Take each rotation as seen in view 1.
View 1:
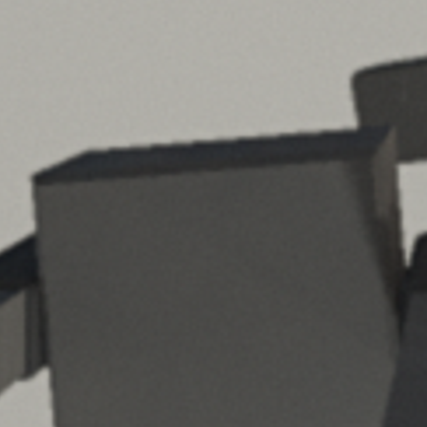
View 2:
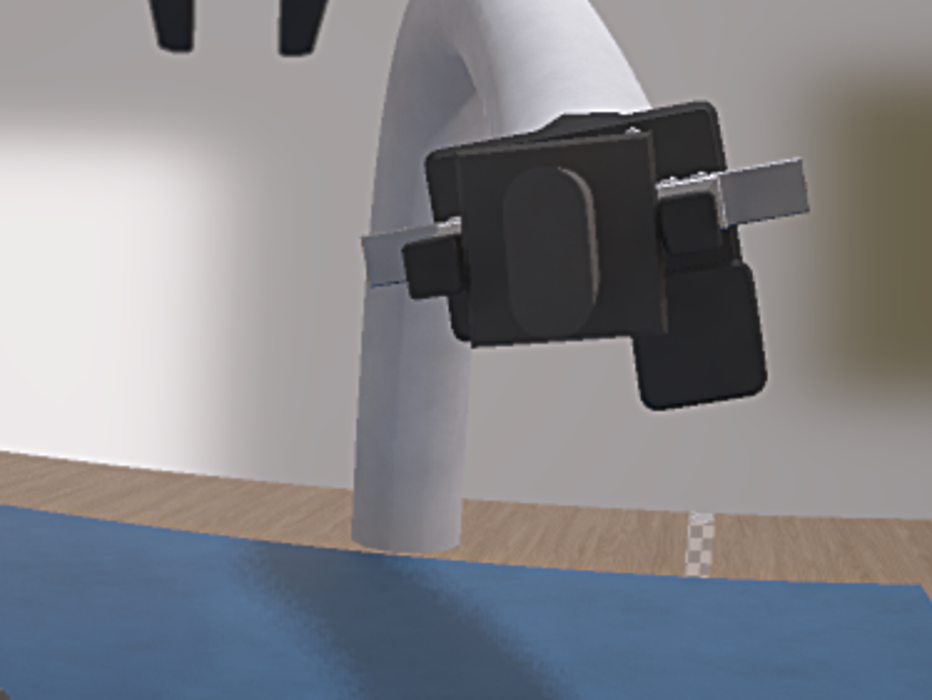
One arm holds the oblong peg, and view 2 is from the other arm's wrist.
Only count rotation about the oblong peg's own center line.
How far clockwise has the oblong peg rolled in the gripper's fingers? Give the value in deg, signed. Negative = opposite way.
-4.8
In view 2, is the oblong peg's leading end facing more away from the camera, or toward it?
Toward
